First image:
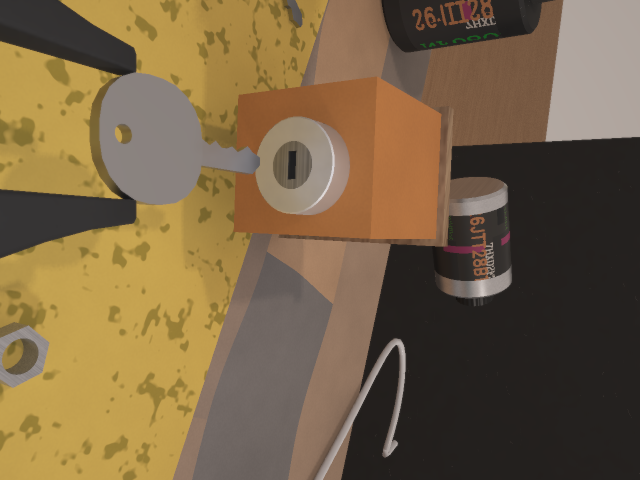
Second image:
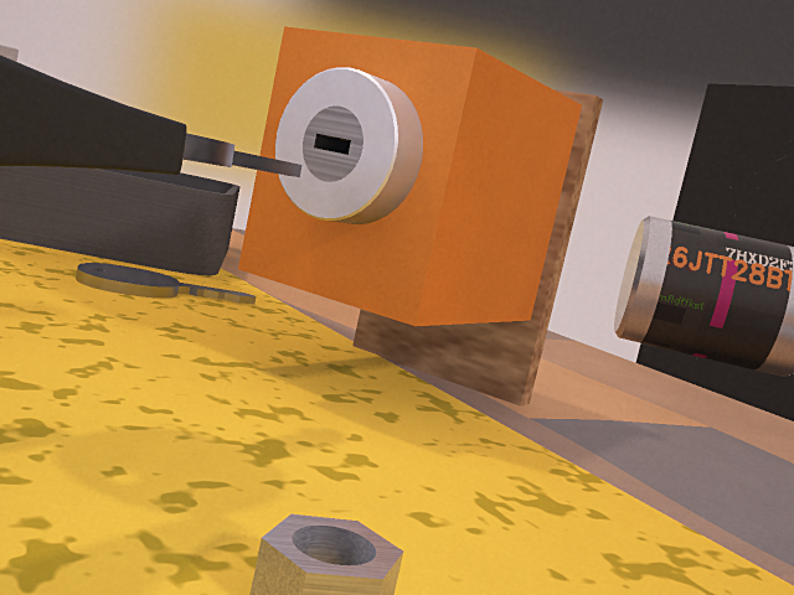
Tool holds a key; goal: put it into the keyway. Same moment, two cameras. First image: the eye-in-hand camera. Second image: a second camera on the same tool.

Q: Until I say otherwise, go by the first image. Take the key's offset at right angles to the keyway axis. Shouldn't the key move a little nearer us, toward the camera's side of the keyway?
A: Yes
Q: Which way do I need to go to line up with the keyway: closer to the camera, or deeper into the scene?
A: Closer to the camera.
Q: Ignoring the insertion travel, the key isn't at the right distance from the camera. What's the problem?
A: It's too far from the camera.
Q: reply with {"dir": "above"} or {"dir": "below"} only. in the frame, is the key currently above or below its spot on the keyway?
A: {"dir": "below"}
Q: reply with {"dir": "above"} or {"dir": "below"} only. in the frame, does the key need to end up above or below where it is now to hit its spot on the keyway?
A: {"dir": "above"}
